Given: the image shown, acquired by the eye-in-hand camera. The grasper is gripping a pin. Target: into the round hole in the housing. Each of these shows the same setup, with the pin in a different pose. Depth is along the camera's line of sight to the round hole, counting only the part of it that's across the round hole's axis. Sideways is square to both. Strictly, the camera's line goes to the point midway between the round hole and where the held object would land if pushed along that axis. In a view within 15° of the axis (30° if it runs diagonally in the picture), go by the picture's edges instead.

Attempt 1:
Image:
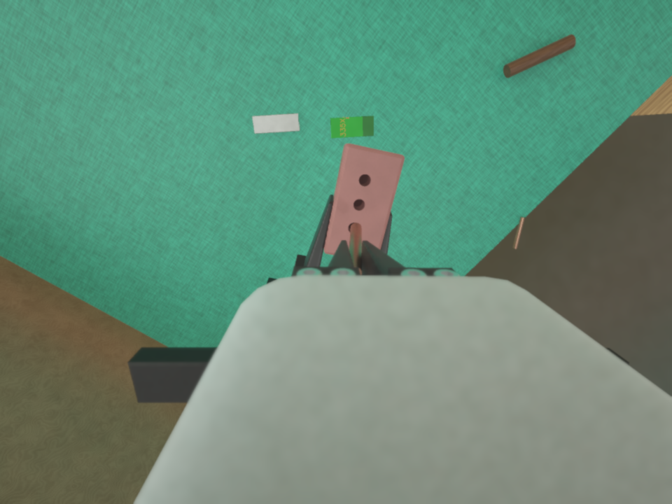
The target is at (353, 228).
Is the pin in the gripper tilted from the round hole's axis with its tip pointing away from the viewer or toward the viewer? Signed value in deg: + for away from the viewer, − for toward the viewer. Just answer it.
-5

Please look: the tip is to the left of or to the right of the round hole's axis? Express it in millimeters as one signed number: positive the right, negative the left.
1.4

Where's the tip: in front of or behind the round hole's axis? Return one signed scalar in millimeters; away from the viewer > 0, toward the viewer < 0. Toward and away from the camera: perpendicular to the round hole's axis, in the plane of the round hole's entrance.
-4.0

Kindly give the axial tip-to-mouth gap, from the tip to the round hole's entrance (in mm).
15.1

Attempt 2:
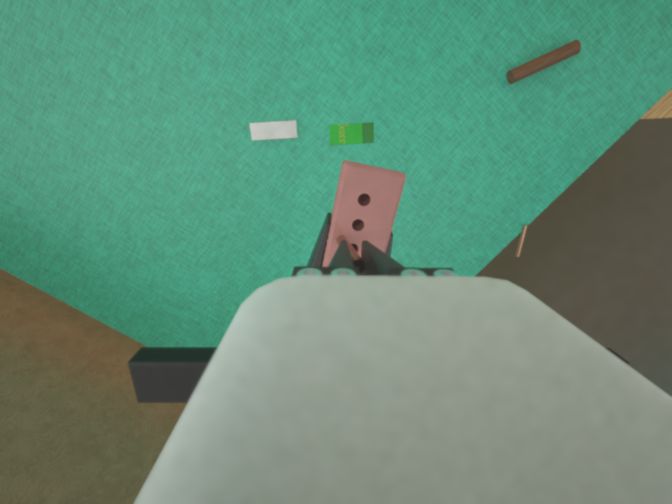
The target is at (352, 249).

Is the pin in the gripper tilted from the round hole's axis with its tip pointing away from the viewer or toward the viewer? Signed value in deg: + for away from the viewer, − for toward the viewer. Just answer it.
4

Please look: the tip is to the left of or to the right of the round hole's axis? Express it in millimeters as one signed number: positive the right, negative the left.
-5.2

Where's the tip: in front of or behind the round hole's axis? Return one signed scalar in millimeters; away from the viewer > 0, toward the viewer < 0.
-7.2

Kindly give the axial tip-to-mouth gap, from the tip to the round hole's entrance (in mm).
1.9

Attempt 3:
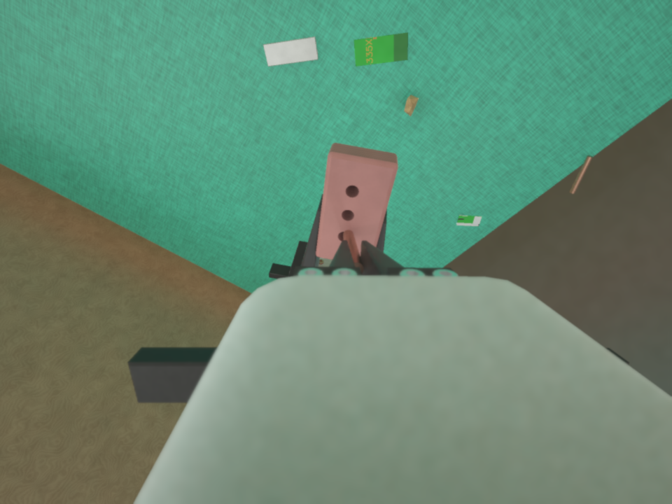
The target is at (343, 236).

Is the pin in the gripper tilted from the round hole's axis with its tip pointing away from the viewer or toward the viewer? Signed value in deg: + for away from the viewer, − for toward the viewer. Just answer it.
19

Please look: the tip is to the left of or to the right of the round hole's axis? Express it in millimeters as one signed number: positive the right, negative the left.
2.4

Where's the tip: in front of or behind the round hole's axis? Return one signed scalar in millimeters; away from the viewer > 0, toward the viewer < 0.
-3.4

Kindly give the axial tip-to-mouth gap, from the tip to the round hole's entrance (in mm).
2.5

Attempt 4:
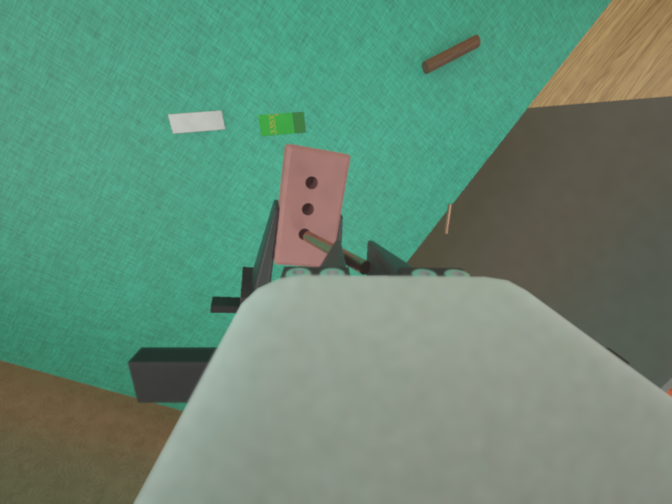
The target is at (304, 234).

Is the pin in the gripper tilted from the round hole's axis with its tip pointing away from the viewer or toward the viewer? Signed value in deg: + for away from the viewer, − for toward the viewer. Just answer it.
-9

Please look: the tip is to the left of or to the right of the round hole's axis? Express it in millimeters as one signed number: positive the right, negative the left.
1.0

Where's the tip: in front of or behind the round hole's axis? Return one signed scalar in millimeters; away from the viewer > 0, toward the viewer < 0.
-0.7

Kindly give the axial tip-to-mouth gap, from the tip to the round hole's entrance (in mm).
8.7

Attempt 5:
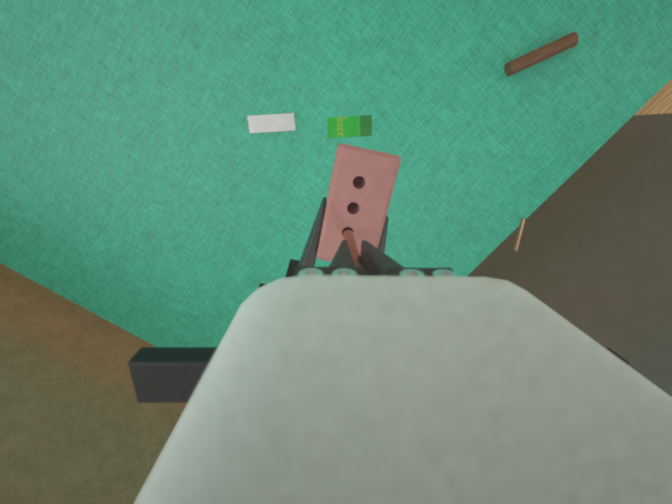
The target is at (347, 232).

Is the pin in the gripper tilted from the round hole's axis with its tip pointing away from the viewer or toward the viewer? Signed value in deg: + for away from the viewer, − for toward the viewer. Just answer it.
0

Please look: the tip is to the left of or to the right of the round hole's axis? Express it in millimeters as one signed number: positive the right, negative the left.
0.0

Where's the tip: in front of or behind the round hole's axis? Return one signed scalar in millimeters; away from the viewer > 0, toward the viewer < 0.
0.0

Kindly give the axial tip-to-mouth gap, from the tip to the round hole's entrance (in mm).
5.0

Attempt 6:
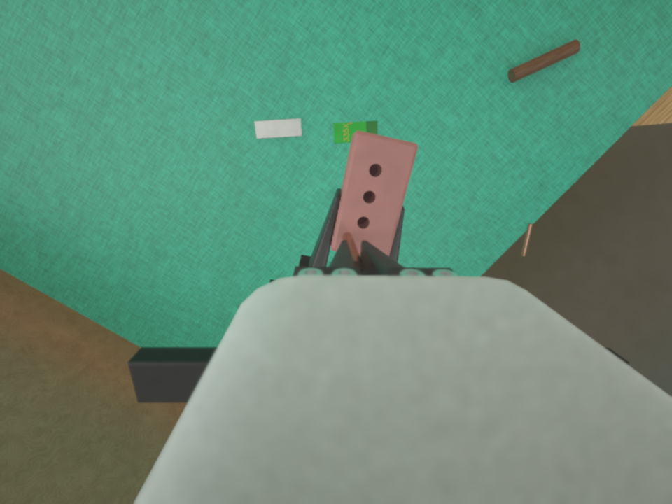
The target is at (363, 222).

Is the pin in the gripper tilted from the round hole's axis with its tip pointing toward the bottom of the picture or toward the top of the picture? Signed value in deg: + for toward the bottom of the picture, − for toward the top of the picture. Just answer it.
-1

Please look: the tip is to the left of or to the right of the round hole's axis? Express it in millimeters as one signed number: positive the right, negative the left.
-9.2

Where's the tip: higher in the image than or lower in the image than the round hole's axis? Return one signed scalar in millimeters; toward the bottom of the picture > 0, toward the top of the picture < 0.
8.2

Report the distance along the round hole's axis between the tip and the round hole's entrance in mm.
Unclear when looking along the axis: roughly 0 to 11 mm. A look from the side would settle it.

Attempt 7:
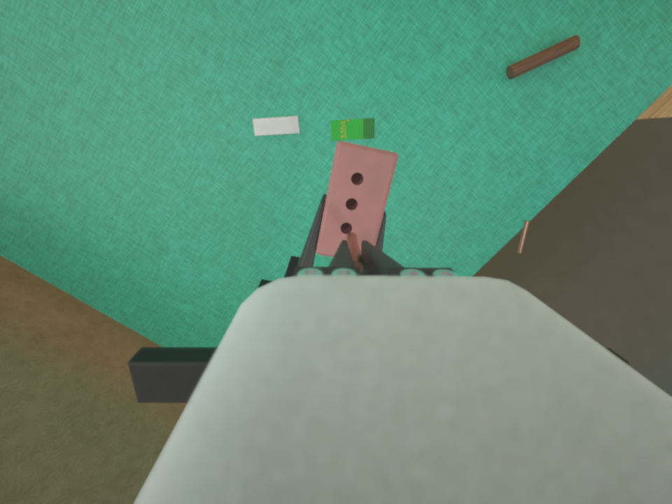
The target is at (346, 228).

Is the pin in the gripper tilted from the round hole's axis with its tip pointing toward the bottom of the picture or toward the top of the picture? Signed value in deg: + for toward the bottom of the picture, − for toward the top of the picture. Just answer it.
1

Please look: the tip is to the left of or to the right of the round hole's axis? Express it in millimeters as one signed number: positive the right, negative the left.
2.8

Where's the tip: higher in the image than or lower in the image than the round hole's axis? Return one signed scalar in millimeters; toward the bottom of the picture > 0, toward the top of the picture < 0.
3.1

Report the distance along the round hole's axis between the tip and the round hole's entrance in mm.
Unclear when looking along the axis: roughly 0 to 18 mm. A look from the side would settle it.

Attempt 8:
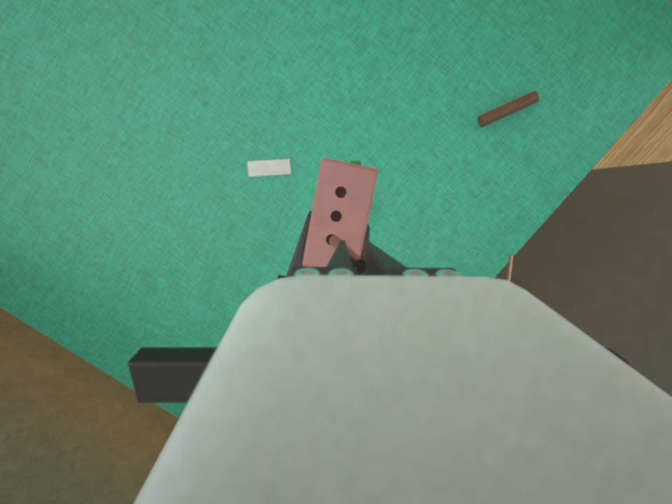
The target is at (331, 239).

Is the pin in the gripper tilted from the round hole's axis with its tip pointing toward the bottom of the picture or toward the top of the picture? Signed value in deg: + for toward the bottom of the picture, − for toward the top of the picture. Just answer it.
-6

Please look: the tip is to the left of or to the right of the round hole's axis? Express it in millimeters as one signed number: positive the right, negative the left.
1.5

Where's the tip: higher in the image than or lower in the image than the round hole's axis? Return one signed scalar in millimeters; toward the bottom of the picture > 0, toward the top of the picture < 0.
-1.2

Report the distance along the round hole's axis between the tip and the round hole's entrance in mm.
Unclear when looking along the axis: roughly 4 to 24 mm. A look from the side would settle it.
